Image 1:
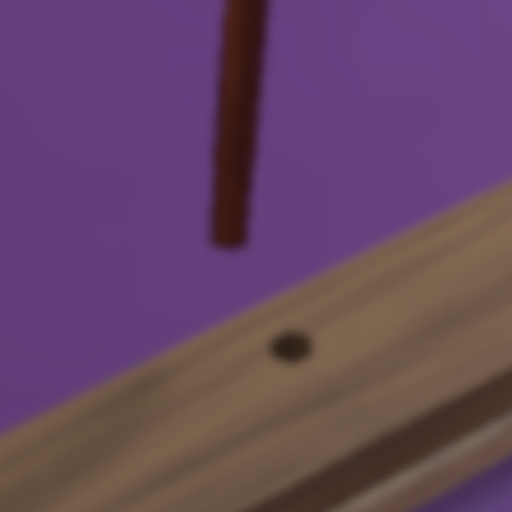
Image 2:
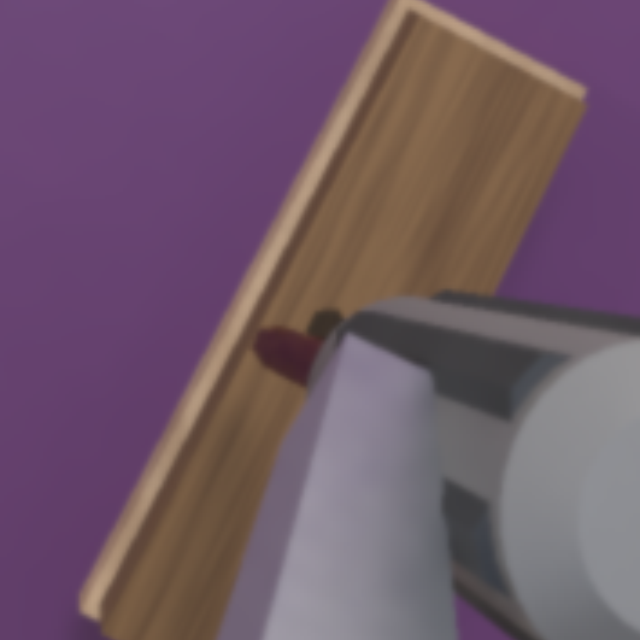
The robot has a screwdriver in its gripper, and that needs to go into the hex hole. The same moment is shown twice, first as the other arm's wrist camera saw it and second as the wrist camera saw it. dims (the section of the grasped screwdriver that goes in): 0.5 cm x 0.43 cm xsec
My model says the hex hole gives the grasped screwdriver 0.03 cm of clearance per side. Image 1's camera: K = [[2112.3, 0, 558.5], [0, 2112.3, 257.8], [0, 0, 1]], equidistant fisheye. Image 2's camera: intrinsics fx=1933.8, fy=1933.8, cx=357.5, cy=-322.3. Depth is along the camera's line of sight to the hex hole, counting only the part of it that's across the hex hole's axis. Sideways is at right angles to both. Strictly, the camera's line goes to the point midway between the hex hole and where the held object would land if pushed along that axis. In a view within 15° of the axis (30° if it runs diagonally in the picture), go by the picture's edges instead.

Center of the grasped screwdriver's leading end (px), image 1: [228, 241]
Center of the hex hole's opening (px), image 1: [291, 347]
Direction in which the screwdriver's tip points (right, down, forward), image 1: [-0.15, 0.82, 0.56]
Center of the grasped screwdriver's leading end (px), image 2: [271, 345]
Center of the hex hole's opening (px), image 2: [327, 329]
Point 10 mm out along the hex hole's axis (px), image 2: [340, 352]
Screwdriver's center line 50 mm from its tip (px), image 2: [345, 377]
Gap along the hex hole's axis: 11.8 mm
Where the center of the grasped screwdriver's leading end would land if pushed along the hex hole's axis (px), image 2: [260, 319]
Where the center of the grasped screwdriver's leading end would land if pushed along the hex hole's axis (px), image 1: [234, 313]
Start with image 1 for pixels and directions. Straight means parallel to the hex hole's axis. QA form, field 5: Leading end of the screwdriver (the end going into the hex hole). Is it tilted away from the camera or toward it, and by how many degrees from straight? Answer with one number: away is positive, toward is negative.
-9.7°
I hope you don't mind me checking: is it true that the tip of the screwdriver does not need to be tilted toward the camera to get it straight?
Yes
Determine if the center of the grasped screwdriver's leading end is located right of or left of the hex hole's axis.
Left
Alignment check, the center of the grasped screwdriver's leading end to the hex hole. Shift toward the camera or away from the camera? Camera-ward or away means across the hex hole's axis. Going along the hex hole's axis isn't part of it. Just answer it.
Toward
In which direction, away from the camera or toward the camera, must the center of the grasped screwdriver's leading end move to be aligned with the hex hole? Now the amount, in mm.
Toward, 5.9 mm
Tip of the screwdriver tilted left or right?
Left
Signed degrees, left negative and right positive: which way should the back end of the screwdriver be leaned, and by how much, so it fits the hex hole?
-7.4°
